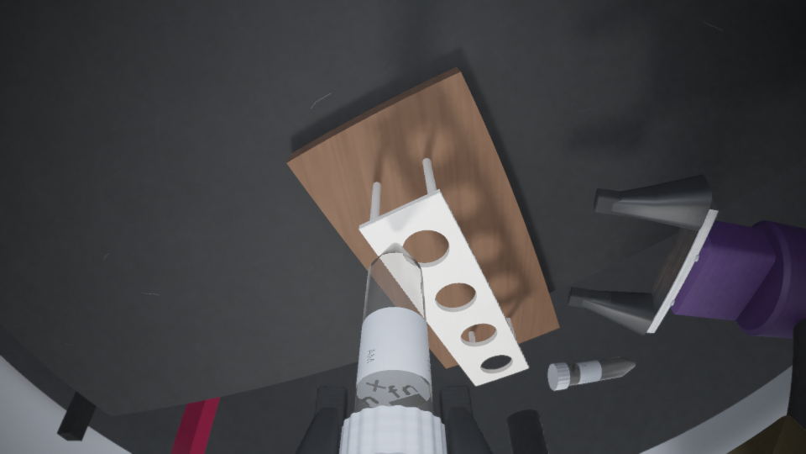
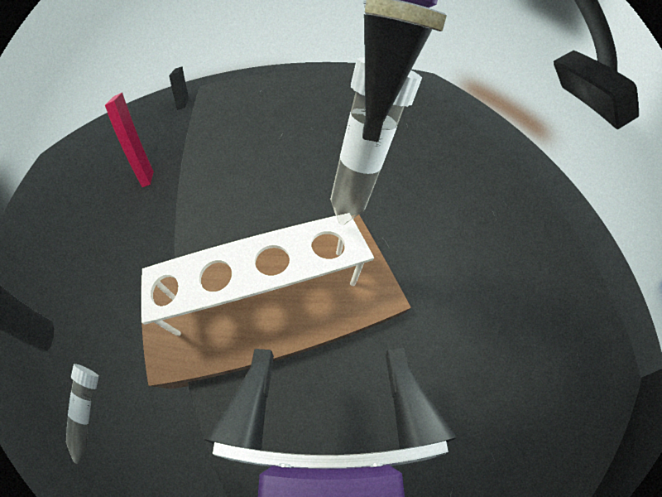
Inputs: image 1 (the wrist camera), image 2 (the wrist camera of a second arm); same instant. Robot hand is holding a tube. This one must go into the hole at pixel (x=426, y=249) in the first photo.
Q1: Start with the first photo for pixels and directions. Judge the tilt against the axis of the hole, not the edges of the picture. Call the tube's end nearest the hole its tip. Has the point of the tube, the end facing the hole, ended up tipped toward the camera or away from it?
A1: Away from it

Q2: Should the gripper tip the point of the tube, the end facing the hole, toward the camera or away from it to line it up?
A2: Toward the camera

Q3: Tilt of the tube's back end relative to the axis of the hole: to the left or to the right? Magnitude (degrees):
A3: 0 deg

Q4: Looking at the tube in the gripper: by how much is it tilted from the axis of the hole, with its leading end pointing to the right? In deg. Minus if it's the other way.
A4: 0

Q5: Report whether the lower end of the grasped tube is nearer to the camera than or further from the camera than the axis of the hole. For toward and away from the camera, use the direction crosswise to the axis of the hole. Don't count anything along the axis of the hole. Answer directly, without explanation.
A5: nearer

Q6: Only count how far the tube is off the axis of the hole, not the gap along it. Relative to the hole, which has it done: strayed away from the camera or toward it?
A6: toward
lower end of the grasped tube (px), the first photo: (395, 247)
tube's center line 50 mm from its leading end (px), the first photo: (394, 319)
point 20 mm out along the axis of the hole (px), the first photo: (428, 274)
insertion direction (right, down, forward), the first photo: [-0.01, -0.58, 0.81]
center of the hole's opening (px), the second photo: (328, 244)
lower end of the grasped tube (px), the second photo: (342, 222)
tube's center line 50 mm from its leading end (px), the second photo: (358, 168)
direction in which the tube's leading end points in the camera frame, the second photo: [-0.17, 0.55, 0.82]
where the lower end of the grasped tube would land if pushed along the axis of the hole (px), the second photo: (340, 229)
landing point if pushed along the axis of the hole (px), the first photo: (395, 237)
